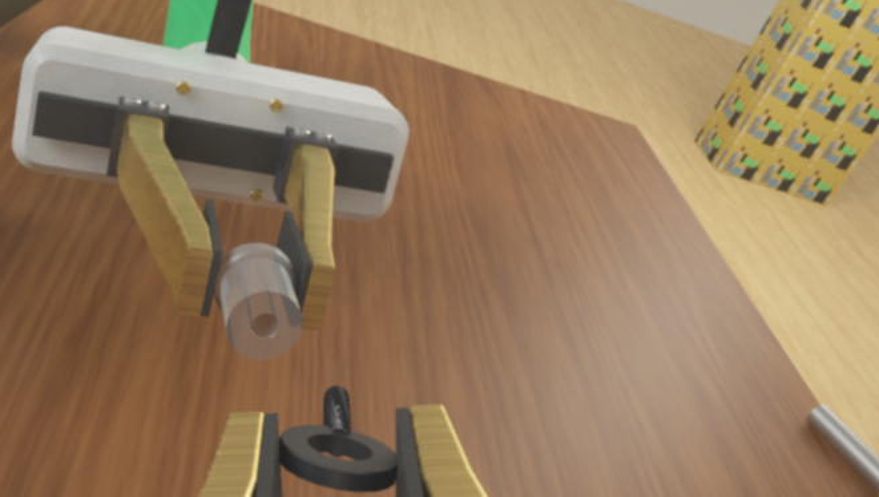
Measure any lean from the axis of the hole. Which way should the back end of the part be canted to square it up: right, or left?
It should be canted right.
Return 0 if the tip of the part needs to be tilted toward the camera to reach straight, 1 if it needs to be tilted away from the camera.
0
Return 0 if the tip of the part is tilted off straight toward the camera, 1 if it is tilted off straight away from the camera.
1
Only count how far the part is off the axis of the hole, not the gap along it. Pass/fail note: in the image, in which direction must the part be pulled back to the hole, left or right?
Left
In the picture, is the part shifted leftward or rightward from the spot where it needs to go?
It's shifted rightward.
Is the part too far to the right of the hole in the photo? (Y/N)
Y
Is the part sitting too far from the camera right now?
Yes
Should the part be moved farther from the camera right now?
No
